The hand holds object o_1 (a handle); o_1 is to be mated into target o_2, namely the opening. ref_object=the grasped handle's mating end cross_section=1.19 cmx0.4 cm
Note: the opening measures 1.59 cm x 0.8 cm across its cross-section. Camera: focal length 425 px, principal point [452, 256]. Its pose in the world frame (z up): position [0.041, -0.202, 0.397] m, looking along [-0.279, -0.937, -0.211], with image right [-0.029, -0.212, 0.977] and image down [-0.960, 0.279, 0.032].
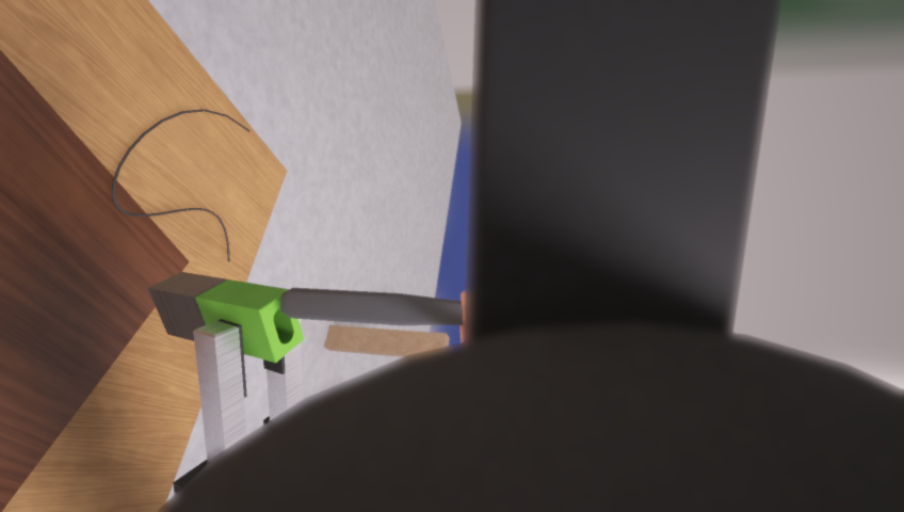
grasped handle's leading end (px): [282, 302]
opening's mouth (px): [284, 325]
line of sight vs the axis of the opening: 46.3°
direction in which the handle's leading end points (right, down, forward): [-0.99, -0.04, 0.16]
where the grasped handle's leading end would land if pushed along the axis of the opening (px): [278, 301]
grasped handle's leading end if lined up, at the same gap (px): [288, 326]
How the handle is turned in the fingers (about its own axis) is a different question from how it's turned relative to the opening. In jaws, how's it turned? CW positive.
+12.5°
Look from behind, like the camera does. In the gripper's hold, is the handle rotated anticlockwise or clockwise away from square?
It's rotated clockwise by 12.5 degrees.
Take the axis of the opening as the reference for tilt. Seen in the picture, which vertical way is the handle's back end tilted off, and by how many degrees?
Up, 6.6°
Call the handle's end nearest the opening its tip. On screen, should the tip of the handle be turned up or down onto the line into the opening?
up
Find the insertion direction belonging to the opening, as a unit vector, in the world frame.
[0.00, -0.22, -0.98]
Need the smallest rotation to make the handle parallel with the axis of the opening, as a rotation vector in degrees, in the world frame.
[-15, 1, 0]
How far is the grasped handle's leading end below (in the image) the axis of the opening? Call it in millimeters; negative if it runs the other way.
-8.7
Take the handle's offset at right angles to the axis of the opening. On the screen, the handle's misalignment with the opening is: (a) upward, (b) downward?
(a) upward
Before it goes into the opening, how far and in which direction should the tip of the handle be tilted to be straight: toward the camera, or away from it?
13.6° away from the camera
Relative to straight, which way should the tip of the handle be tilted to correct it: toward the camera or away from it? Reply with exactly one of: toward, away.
away
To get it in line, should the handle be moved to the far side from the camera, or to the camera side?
To the far side from the camera, 6.2 mm.
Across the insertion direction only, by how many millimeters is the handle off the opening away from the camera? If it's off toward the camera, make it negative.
-6.2 mm
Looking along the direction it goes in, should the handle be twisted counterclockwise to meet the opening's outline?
Yes.
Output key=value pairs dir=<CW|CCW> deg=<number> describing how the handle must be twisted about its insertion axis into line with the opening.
dir=CCW deg=28.0
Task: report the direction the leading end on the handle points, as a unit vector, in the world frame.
[0.02, 0.05, -1.00]
